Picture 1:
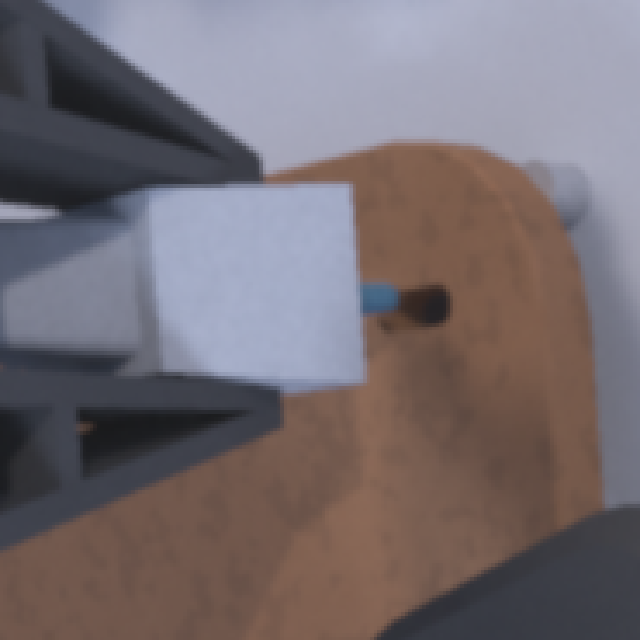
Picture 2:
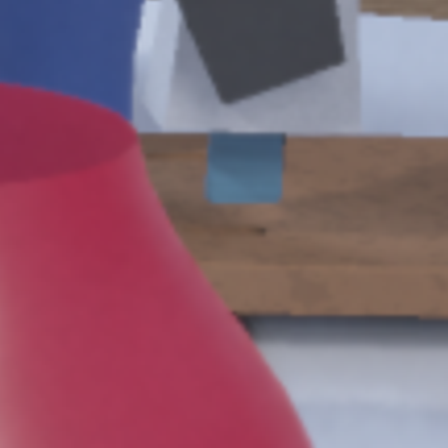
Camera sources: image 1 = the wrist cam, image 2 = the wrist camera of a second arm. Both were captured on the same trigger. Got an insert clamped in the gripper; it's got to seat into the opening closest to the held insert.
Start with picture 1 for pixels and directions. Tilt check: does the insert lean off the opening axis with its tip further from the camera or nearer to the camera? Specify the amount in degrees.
0°

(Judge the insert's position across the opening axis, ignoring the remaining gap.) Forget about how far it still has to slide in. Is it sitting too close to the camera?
No

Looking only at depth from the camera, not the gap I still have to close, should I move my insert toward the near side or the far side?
Toward the near side.

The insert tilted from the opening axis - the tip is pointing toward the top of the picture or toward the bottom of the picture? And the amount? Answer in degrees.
0°

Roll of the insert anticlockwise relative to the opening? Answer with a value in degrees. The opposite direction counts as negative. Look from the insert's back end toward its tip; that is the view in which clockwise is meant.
0

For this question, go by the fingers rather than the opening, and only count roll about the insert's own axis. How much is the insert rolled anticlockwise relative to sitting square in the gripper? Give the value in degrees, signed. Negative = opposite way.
0

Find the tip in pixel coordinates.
(366, 302)

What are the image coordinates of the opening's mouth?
(413, 309)

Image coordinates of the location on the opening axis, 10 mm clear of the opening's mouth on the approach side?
(316, 307)

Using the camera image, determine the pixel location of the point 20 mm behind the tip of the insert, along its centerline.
(155, 297)

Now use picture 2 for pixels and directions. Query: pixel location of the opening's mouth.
(224, 229)

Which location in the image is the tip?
(242, 200)

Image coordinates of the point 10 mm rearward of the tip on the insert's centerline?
(249, 112)

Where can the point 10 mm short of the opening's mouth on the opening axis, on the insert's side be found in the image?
(231, 142)

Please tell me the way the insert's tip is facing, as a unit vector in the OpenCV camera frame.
[-0.01, 0.96, 0.27]

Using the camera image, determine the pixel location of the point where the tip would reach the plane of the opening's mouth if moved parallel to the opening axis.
(240, 231)

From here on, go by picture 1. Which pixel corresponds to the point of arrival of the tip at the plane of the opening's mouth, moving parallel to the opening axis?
(400, 302)
